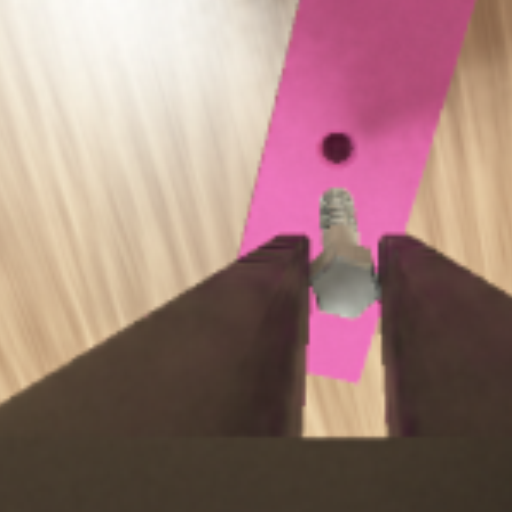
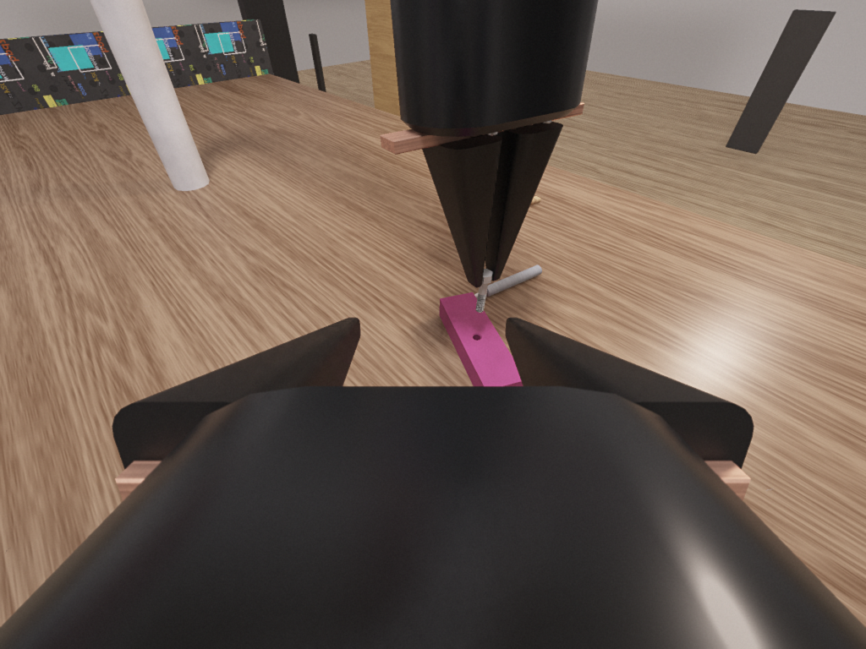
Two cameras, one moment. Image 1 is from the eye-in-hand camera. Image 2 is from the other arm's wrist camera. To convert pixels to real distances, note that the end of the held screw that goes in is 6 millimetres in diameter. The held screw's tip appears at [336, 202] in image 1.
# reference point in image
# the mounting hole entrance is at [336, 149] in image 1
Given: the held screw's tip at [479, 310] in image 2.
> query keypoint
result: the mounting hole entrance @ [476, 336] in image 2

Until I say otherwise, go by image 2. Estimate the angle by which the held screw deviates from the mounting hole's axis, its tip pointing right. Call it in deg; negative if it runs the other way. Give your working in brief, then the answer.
Tip at [479, 310]
30 mm back along its center line: [485, 275]
If it were straight, that would be at [483, 276]
The difference has a component of 1.6 px right
At about 1.49 px/mm, that's 1.6 / 1.49 = 1.1 mm
Its rear end leans asin(1.1 / 30) = 2° that way, so its tip points left
So: -2

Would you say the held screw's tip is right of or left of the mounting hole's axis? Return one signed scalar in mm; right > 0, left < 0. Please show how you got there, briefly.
Tip at [479, 310], mounting hole at [476, 336]
Gap along the axis ≈ 27.2 mm
Pushed straight in, it lands at [476, 336]
Its miss has a component of 0.1 px left
Scale that way ≈ 1.3 px/mm
Offset = 0.1 / 1.3 = 0.1 mm
So: -0.1

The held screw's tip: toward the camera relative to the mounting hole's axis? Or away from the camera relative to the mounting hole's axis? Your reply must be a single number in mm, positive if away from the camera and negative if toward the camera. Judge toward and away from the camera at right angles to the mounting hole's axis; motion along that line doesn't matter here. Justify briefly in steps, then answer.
Image 2: tip at [479, 310], mounting hole at [476, 336]
Image 1: tip at [336, 202], mounting hole at [336, 149]
Let g be the gap along the axis, d the offset away from image 2's camera, and s the offset to the right in image 2
s ≈ -0.1 mm
In image 2 it looks 19.4 mm out along the axis: 0.71 g + 0.7 d = 19.4
In image 1 it looks 9.0 mm out along the axis: 0.34 g - 0.72 d + 0.6 s = 9.0
Solving: g = 27.1 mm, d = 0.2 mm
So: 0.2

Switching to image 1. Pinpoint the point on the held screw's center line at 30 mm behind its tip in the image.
[344, 280]

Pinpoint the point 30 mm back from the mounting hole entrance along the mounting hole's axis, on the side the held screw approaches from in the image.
[336, 209]

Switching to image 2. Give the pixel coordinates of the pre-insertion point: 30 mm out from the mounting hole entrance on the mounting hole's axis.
[480, 307]

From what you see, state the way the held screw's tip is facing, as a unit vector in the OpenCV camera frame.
[-0.04, 0.74, 0.67]

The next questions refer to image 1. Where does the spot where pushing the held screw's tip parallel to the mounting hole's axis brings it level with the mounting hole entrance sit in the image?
[336, 148]

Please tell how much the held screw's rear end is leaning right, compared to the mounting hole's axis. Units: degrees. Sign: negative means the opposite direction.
3

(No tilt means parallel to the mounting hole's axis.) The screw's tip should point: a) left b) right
b
